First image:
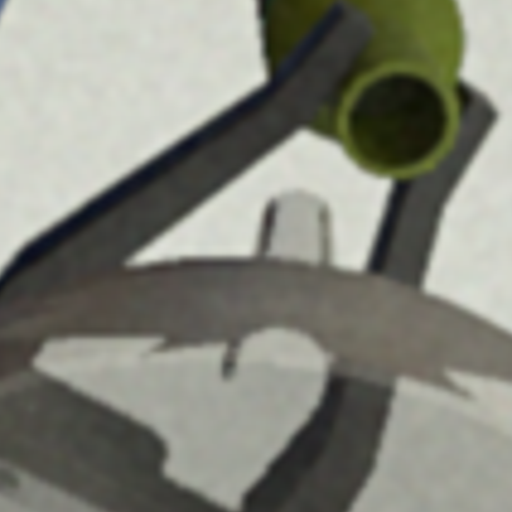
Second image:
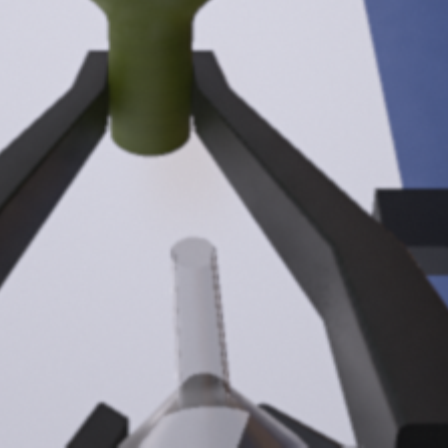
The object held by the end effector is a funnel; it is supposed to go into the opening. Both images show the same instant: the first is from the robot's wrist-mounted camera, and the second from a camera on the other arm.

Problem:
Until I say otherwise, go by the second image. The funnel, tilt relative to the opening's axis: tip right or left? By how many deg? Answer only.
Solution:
5° left
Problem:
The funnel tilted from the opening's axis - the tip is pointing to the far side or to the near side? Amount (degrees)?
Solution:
4° to the far side
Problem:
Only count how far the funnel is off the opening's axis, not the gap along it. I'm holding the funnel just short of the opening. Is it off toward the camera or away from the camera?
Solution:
It's off toward the camera.
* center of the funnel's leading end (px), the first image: (297, 223)
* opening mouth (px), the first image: (397, 121)
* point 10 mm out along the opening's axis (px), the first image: (409, 146)
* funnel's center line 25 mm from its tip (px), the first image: (285, 322)
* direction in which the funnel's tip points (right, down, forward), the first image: [0.09, -0.44, 0.89]
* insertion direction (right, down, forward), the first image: [-0.02, -0.43, 0.90]
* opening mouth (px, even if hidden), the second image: (150, 133)
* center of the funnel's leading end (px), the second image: (193, 252)
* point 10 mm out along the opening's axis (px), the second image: (150, 174)
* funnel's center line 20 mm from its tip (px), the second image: (199, 337)
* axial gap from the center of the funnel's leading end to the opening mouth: 17.6 mm
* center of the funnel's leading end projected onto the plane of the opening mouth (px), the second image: (195, 176)
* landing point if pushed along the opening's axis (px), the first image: (289, 172)
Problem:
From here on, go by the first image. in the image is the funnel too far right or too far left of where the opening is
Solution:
too far left
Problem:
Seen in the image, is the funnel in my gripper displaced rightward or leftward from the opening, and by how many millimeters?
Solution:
Leftward, 15.8 mm
